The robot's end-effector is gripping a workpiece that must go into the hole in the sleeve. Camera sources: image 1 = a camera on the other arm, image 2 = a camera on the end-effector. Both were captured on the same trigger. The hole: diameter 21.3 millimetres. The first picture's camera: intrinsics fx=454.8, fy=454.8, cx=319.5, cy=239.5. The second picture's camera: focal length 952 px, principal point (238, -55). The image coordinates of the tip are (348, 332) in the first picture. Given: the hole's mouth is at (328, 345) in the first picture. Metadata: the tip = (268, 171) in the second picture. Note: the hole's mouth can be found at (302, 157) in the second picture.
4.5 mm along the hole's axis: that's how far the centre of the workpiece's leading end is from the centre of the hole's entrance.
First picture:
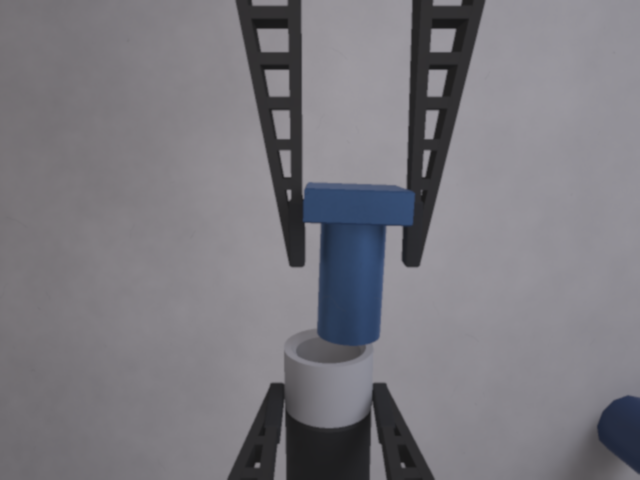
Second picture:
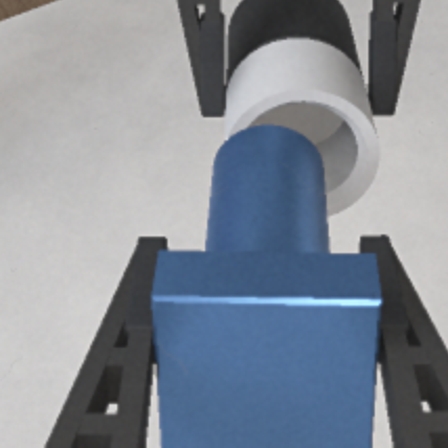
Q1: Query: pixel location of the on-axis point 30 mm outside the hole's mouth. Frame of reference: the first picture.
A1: (328, 256)
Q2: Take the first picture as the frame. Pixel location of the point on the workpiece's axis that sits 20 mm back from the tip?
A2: (351, 273)
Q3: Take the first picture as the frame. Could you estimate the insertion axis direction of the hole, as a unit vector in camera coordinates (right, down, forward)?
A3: [0.00, 0.98, 0.21]
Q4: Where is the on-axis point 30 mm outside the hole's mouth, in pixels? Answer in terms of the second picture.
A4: (313, 267)
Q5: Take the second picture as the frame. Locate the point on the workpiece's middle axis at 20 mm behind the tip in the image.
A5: (267, 247)
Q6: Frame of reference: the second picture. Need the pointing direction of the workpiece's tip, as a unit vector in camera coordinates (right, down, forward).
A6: [0.04, -0.40, 0.91]
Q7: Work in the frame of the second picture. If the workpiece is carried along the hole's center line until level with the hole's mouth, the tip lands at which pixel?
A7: (267, 157)
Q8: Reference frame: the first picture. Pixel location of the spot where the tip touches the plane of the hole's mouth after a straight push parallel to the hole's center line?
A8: (348, 345)
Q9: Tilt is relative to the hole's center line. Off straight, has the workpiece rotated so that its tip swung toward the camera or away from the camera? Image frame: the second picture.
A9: Toward the camera
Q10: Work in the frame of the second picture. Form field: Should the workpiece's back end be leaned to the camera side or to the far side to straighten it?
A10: The back end should be leaned 2° to the camera side.
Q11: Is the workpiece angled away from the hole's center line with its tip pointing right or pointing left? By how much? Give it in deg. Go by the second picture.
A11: 2° right
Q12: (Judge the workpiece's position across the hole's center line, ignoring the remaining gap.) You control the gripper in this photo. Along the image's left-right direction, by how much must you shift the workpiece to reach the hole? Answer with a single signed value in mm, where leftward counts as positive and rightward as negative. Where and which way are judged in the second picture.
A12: -6 mm
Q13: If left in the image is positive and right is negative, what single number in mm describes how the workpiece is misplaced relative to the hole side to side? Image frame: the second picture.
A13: +6 mm
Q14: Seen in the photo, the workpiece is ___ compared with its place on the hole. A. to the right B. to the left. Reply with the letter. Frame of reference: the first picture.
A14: A
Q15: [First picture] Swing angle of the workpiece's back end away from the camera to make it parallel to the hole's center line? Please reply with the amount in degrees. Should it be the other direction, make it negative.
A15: -2
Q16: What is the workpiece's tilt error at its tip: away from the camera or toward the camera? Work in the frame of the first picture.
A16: The tip is off by 2° toward the camera.
